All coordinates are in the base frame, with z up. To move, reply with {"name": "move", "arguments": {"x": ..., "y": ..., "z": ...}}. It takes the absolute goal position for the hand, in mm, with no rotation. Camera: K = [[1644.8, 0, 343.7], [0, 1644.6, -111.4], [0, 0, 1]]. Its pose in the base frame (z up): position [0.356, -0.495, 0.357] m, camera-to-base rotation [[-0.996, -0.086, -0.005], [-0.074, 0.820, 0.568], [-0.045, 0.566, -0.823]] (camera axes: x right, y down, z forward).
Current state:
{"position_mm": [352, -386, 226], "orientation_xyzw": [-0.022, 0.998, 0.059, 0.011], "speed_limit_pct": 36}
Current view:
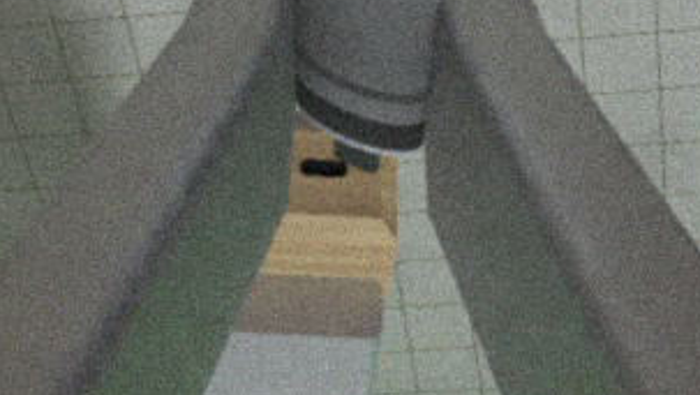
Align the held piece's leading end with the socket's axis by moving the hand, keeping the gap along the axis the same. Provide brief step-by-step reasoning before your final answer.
Now at [352, -386, 226]
Move by [3, -3, -12]
x: 352 + 3 = 355
y: -386 - 3 = -389
z: 226 - 12 = 214
So: {"name": "move", "arguments": {"x": 355, "y": -389, "z": 214}}
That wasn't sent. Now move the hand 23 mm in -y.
{"name": "move", "arguments": {"x": 352, "y": -409, "z": 226}}
